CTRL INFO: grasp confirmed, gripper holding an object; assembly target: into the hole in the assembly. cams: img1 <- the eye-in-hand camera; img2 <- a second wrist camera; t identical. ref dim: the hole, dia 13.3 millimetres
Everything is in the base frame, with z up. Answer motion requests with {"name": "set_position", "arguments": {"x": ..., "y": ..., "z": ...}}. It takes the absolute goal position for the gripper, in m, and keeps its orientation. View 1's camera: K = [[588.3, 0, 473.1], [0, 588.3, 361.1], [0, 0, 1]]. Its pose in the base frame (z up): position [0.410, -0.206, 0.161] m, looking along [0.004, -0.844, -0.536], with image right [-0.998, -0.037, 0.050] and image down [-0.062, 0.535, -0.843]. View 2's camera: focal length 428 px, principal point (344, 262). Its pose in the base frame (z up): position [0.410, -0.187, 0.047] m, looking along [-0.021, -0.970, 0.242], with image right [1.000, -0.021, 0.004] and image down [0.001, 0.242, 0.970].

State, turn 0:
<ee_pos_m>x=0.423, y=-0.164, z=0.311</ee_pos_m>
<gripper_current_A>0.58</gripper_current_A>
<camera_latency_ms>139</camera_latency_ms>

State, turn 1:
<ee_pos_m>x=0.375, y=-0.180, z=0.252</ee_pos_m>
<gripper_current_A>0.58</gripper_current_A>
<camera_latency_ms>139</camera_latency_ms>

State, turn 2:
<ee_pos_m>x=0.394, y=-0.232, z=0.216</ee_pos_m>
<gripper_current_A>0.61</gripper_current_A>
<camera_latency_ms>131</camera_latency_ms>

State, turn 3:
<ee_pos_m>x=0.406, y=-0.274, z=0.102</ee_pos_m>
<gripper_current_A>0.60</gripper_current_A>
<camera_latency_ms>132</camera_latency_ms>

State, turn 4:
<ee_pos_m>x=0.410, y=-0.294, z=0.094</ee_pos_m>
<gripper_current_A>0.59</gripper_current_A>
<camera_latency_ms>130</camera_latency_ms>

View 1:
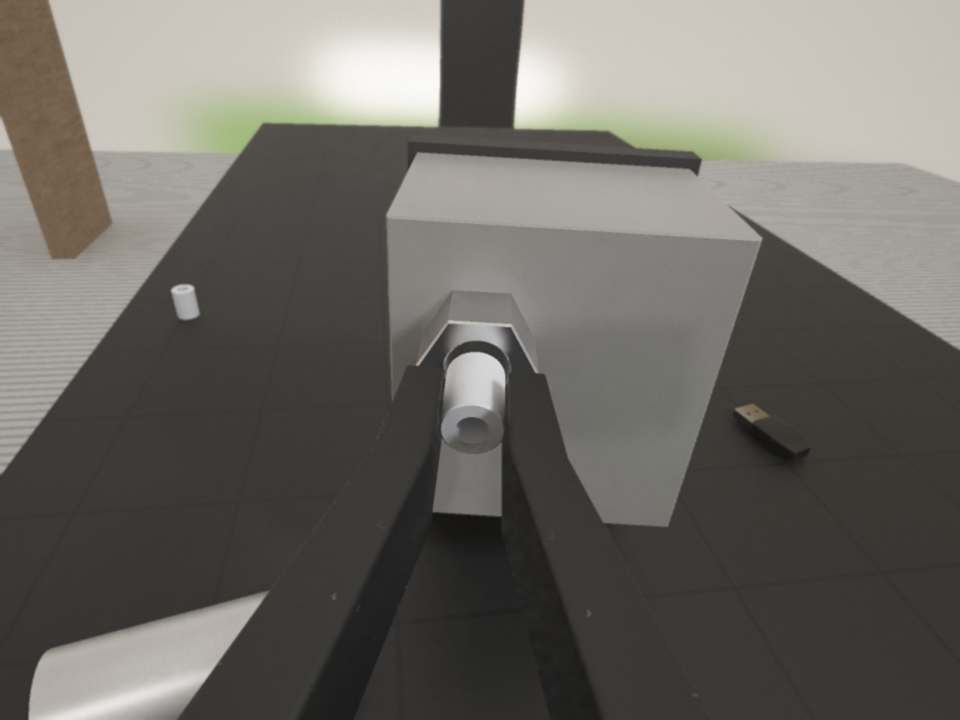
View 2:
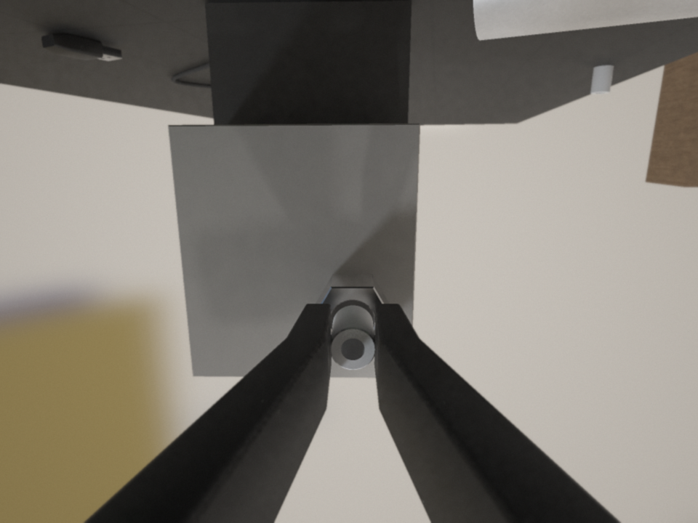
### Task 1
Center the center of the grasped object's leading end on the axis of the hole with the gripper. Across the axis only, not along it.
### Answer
{"name": "set_position", "arguments": {"x": 0.410, "y": -0.294, "z": 0.094}}
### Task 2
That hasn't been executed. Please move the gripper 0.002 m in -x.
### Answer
{"name": "set_position", "arguments": {"x": 0.408, "y": -0.294, "z": 0.094}}
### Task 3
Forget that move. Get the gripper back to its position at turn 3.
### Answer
{"name": "set_position", "arguments": {"x": 0.406, "y": -0.274, "z": 0.102}}
